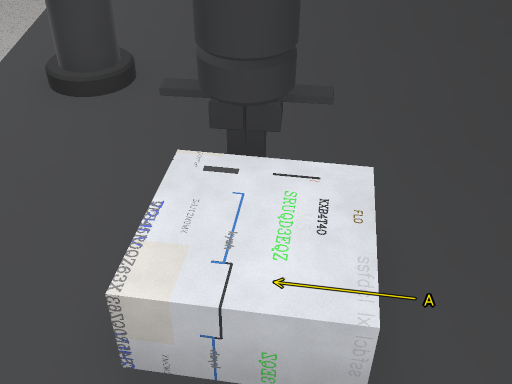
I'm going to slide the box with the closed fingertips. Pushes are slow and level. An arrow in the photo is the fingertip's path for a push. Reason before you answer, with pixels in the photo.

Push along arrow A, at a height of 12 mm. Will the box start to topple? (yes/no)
Center of mass: (258, 258)
Path: (415, 298) to (274, 282)
The push is 12 mm up, and the edge of the base is 63 mm past the center of mass.
Tipping takes table friction over about 5.2, and most tables have less.
Answer: no
